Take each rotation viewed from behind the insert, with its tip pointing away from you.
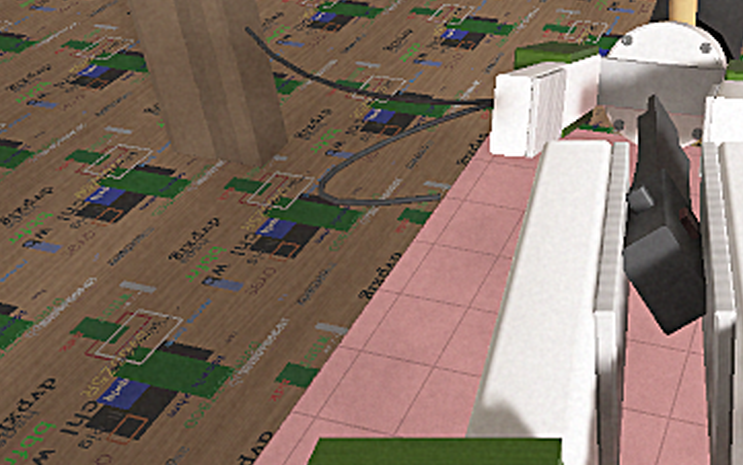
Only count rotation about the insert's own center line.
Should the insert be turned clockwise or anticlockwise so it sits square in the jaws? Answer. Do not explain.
clockwise
